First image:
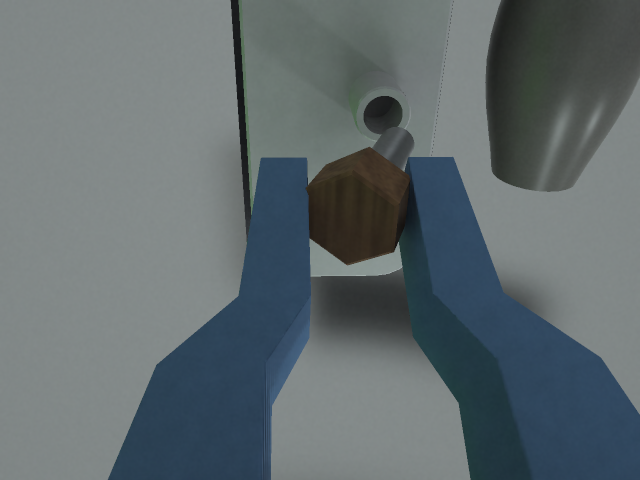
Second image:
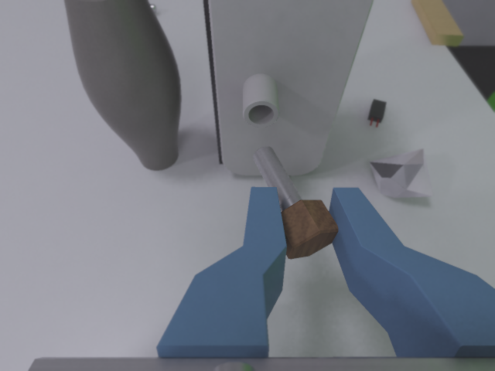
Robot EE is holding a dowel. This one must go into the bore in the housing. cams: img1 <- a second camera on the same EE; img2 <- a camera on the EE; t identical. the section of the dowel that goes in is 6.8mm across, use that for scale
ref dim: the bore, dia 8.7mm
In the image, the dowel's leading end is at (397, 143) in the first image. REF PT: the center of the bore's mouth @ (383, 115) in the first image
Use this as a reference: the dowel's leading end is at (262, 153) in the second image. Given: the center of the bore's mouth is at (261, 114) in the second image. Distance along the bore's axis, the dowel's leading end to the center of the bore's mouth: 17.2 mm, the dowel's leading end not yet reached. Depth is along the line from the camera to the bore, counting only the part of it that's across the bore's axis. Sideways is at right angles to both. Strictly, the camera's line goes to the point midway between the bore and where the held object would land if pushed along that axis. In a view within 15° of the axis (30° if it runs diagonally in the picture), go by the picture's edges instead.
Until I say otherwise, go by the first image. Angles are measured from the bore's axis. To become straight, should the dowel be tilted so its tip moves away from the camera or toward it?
It should be tilted so its tip moves toward the camera.
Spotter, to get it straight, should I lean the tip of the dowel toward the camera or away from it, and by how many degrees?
Toward the camera, 11°
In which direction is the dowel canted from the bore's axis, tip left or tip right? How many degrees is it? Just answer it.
right, 19°
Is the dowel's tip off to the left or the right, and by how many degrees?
The right, 19°
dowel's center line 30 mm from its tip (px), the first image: (354, 212)
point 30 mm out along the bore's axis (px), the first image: (410, 170)
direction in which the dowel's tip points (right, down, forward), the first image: [0.34, -0.48, 0.81]
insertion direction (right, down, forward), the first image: [-0.03, -0.52, 0.86]
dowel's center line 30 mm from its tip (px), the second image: (308, 235)
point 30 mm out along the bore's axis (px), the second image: (264, 186)
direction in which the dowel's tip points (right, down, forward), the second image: [-0.37, -0.77, 0.52]
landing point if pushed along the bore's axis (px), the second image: (261, 115)
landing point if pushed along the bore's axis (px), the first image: (383, 115)
